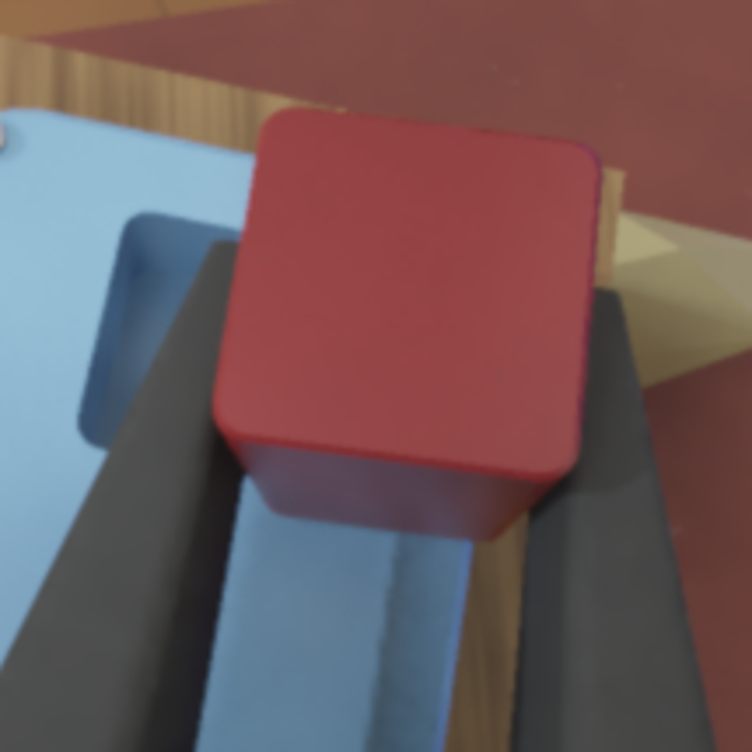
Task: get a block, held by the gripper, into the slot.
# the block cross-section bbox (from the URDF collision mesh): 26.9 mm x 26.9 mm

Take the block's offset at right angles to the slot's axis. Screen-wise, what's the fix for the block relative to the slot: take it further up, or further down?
Take it further up on the screen.

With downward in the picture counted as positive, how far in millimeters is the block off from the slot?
+6.9 mm

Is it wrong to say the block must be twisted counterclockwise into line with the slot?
Yes

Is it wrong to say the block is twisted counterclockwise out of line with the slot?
No

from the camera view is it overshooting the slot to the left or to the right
to the right

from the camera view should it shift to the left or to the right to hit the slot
to the left

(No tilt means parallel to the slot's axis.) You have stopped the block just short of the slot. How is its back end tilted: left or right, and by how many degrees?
Left, 8°
